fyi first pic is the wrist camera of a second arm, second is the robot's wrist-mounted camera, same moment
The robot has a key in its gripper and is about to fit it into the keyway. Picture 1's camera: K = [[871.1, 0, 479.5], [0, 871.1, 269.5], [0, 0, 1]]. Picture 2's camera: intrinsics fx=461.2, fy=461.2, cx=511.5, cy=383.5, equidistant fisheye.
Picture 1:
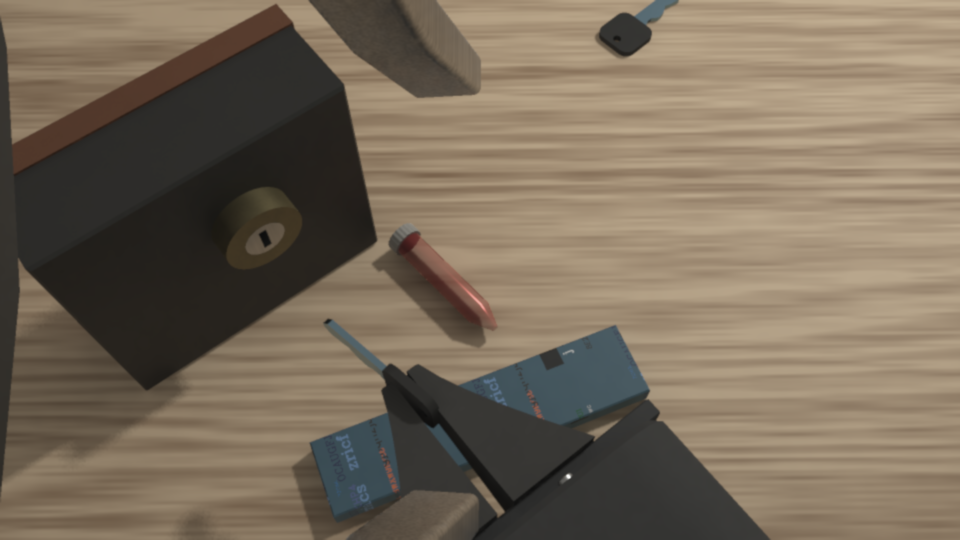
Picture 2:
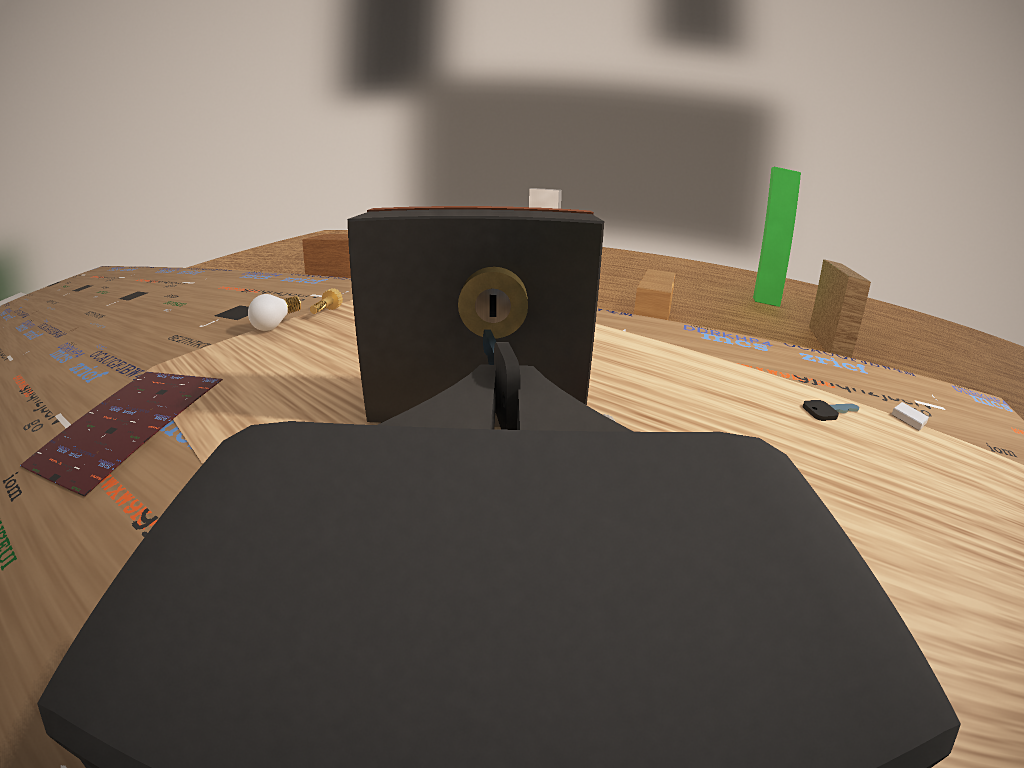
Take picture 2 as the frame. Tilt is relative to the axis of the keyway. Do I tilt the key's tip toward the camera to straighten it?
Yes.

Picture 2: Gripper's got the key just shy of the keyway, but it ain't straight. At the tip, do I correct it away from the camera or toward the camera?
Toward

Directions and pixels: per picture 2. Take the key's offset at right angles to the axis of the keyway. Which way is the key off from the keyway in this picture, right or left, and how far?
Left, 0.8 mm

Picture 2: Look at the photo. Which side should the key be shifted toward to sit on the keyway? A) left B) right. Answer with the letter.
B

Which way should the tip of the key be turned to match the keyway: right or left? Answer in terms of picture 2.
Right

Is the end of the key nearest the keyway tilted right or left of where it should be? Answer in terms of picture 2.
left
